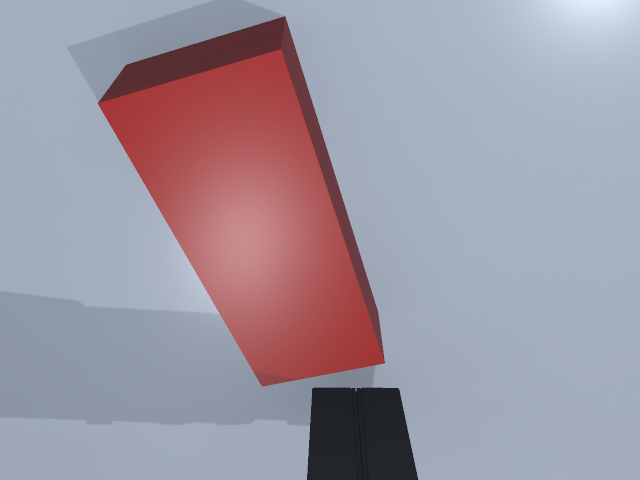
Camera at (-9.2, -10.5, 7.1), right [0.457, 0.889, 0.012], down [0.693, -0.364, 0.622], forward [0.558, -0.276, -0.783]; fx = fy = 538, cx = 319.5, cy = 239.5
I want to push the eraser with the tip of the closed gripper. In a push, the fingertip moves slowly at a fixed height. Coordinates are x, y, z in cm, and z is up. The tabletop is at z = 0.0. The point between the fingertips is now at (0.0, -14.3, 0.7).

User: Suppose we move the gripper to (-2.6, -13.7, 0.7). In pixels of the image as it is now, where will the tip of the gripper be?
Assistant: (320, 338)

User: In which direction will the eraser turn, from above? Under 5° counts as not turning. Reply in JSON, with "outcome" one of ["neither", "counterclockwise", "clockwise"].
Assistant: {"outcome": "neither"}
